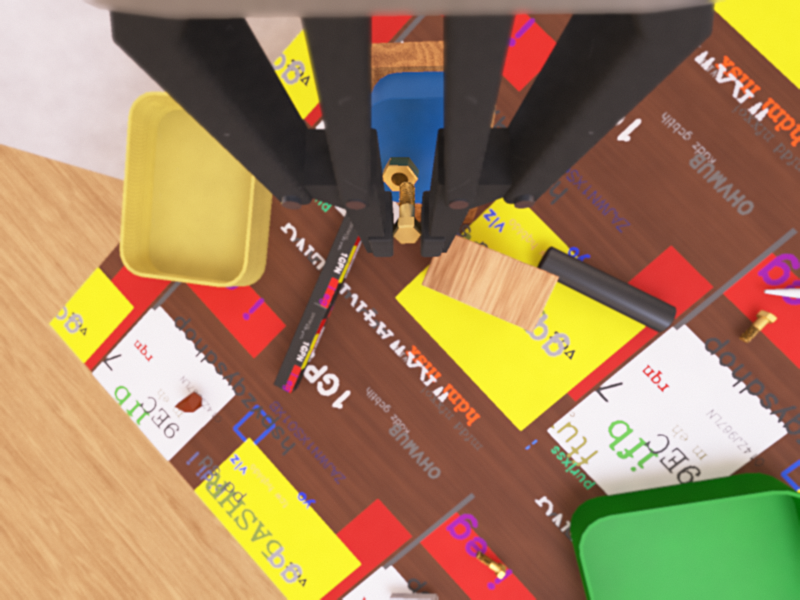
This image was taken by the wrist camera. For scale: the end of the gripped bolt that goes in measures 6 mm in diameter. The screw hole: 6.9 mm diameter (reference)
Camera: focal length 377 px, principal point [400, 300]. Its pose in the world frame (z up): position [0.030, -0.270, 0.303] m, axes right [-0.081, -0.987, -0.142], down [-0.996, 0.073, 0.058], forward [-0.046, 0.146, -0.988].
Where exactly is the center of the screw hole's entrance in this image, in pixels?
[399, 179]

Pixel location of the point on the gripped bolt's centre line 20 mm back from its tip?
[407, 227]

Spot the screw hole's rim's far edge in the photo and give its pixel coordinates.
[398, 186]

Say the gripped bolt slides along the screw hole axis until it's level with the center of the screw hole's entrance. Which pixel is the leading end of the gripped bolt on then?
[408, 177]

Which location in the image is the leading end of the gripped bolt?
[407, 187]

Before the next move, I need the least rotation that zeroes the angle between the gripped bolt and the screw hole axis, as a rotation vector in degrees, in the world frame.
[-4, 1, -5]

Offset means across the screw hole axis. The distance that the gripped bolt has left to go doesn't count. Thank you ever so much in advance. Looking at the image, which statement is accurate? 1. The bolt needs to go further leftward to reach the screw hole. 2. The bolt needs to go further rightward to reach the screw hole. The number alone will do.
1

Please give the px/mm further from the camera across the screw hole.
2.0

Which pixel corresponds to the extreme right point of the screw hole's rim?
[408, 181]

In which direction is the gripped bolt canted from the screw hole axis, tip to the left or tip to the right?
Left

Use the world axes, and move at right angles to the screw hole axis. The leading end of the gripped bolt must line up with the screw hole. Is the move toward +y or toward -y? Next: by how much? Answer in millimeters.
+y, 4 mm

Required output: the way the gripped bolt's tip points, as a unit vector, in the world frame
[0.83, 0.00, -0.56]

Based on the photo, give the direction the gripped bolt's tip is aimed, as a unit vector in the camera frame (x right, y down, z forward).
[0.01, -0.86, 0.51]

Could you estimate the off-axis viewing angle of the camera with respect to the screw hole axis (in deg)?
42°

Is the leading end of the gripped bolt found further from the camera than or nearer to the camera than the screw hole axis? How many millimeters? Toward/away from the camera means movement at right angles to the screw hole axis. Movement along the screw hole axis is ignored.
Nearer, 2 mm

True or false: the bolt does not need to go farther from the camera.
False

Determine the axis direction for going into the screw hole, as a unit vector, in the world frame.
[0.81, -0.11, -0.57]
